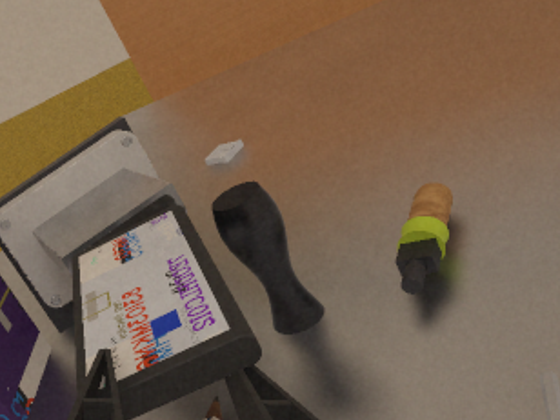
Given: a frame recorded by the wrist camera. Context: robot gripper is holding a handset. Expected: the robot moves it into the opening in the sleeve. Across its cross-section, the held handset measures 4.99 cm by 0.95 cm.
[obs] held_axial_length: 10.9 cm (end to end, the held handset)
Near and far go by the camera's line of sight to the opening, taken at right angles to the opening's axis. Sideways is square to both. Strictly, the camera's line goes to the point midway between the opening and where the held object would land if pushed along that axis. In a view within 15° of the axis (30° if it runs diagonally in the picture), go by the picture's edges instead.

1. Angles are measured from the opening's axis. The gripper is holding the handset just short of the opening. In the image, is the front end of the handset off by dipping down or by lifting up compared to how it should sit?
up
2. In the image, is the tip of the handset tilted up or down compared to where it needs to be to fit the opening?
up
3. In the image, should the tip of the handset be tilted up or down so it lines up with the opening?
down
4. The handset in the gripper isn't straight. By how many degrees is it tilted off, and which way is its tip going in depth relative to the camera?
8°, tip away from the camera
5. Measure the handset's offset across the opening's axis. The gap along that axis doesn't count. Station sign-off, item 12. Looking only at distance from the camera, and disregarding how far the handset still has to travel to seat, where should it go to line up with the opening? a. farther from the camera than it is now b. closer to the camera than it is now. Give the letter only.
a
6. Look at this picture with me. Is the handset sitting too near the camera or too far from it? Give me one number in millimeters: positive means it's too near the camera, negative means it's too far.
+2.3 mm
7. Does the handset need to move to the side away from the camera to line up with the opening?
Yes
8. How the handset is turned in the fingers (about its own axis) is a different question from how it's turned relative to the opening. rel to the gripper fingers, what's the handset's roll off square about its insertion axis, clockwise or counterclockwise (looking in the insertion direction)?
counterclockwise
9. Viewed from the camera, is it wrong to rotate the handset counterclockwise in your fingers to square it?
Yes
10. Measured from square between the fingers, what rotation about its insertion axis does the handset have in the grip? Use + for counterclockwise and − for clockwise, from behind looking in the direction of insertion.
29°
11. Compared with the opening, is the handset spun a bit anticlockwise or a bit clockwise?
clockwise
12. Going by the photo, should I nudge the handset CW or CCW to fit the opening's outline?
Nudge it 3° CCW.
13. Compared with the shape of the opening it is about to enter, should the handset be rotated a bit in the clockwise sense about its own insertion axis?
No
